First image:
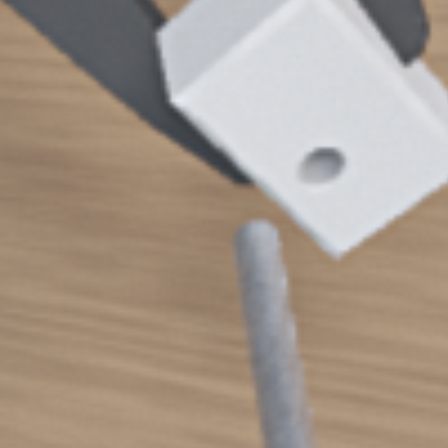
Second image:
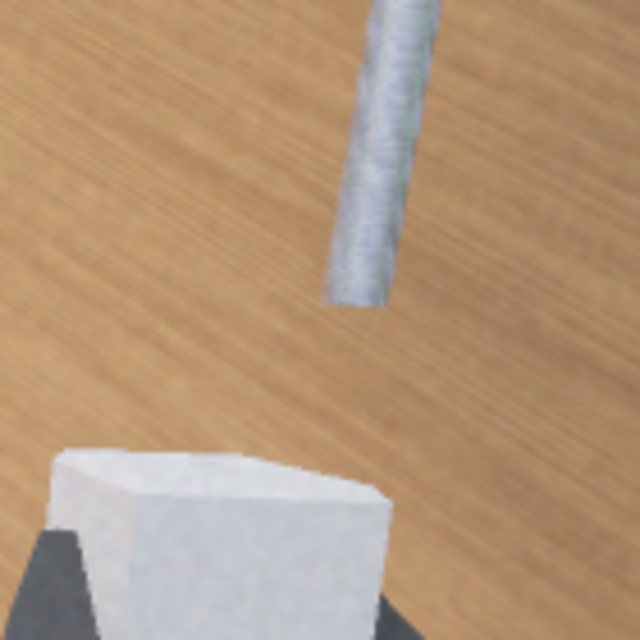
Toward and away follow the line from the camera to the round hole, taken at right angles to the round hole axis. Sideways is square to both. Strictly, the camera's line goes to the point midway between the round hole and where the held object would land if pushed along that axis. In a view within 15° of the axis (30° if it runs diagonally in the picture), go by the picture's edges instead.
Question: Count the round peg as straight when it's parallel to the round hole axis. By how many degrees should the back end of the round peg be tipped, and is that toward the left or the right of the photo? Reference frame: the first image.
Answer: 2°, toward the right.

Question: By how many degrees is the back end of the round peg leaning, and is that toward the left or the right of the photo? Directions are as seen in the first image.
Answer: 2°, toward the left.

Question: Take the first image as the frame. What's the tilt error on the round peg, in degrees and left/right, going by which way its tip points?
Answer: 2° right

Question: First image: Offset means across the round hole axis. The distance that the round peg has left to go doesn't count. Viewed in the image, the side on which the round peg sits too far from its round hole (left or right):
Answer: Left
